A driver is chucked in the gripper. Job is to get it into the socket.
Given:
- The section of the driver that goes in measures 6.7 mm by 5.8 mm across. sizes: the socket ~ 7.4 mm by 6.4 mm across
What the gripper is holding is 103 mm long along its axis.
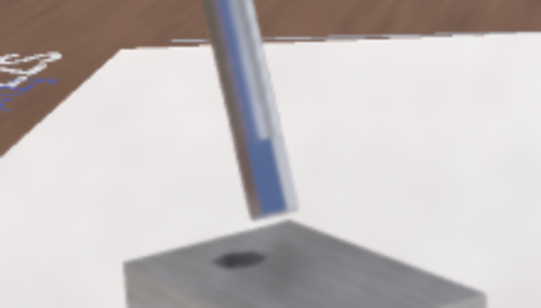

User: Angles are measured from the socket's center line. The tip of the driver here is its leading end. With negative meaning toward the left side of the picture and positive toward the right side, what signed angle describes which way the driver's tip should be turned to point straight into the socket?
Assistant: -9°

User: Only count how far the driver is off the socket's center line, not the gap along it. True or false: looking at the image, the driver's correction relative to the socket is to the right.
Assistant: False

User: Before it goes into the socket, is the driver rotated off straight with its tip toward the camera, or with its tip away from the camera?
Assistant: It's rotated with its tip toward the camera.

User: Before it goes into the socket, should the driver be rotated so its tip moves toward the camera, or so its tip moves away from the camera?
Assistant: It should be rotated so its tip moves away from the camera.

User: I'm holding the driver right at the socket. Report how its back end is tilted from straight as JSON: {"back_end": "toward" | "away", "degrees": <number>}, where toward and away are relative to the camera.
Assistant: {"back_end": "away", "degrees": 18}

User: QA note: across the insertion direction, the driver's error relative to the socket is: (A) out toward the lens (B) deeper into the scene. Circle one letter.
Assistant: B

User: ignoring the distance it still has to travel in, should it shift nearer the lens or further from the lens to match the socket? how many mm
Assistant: nearer the lens, 4 mm
